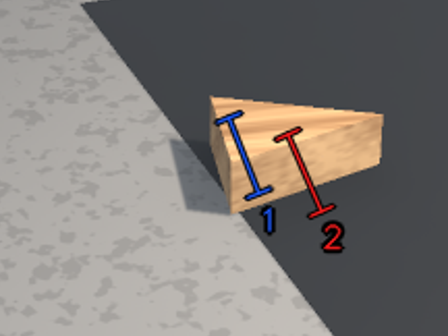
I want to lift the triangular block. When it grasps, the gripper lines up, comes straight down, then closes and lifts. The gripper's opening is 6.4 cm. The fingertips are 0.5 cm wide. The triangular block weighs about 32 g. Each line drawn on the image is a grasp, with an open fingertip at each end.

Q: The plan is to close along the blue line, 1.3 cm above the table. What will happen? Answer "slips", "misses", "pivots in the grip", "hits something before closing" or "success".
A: success
